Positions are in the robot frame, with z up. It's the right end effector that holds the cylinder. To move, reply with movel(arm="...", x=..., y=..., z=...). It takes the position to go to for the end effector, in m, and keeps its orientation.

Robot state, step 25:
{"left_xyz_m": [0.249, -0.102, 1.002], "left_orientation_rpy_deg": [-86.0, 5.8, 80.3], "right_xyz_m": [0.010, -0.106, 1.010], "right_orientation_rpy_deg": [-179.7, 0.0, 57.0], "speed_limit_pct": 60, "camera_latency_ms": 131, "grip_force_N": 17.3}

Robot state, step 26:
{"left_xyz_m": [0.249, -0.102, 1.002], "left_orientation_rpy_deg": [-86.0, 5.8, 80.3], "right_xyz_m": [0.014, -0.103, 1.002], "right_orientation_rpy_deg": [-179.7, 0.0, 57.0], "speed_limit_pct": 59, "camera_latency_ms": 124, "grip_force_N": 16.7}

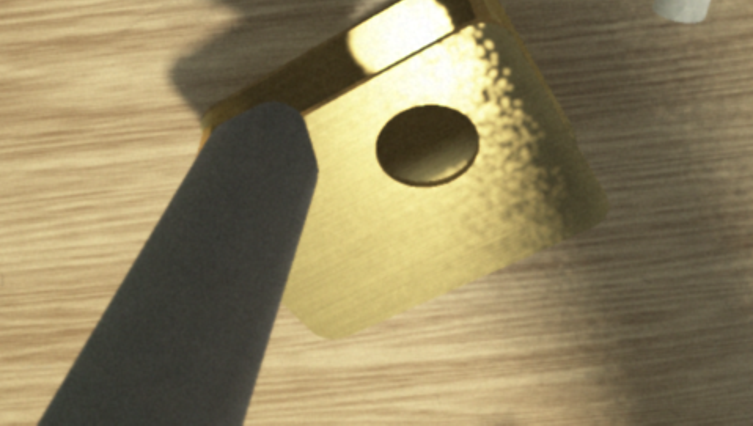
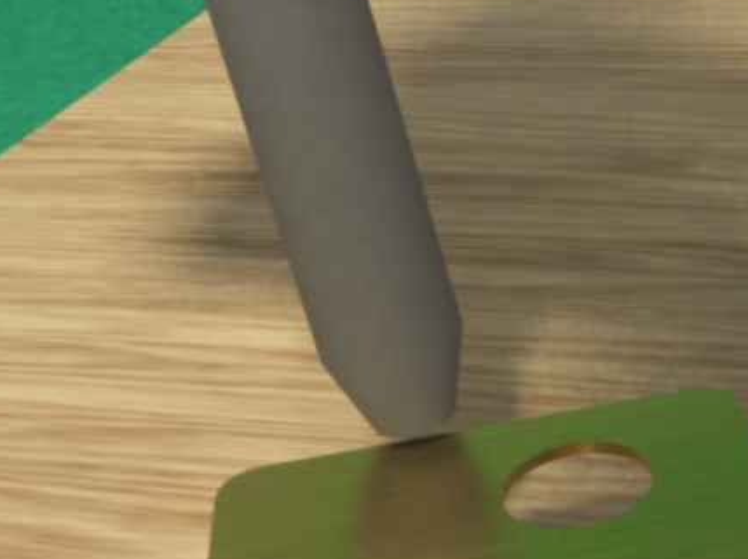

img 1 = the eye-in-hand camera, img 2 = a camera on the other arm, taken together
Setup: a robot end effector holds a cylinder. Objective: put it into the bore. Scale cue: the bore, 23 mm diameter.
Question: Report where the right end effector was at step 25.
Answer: [0.010, -0.106, 1.010]
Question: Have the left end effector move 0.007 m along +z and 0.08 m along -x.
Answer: movel(arm="left", x=0.169, y=-0.102, z=1.009)
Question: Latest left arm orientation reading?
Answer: [-86.0, 5.8, 80.3]
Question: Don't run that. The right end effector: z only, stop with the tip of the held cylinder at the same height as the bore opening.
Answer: movel(arm="right", x=0.014, y=-0.103, z=1.000)
